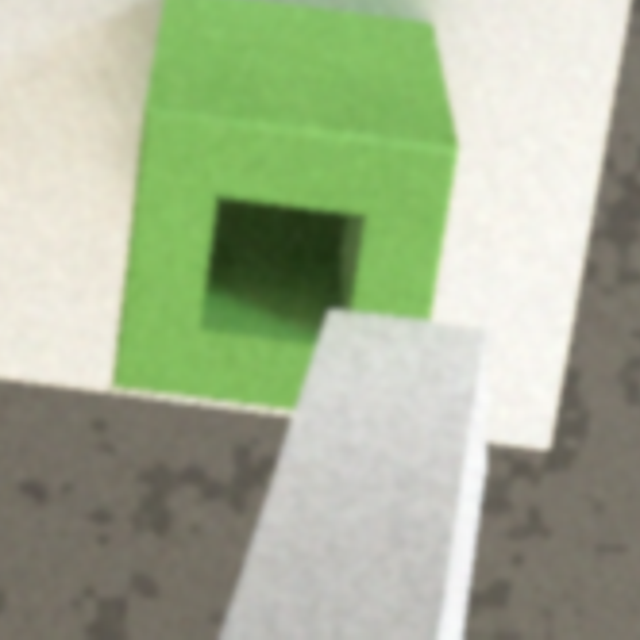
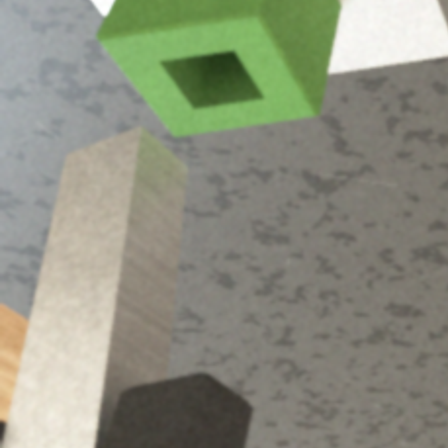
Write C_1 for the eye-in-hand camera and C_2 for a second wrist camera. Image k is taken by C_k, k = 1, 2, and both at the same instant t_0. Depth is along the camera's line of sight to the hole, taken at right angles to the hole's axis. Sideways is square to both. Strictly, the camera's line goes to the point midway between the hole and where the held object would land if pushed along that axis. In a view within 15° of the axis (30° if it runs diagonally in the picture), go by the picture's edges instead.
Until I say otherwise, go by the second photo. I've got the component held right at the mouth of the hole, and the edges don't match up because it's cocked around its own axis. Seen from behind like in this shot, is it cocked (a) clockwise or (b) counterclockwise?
b
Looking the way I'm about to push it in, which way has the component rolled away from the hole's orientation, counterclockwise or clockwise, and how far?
Counterclockwise, 7.0°.
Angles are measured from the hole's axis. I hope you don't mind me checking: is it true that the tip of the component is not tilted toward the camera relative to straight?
Yes
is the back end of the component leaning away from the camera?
no
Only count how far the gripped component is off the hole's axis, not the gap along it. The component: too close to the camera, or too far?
Too far
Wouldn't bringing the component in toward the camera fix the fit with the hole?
Yes
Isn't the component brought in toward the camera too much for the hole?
No
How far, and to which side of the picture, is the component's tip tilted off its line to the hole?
8.9° to the left
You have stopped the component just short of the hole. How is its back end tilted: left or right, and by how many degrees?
Right, 8.9°
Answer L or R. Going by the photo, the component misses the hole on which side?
L
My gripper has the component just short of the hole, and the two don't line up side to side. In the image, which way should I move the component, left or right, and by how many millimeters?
Right, 6 mm
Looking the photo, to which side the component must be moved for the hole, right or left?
Right
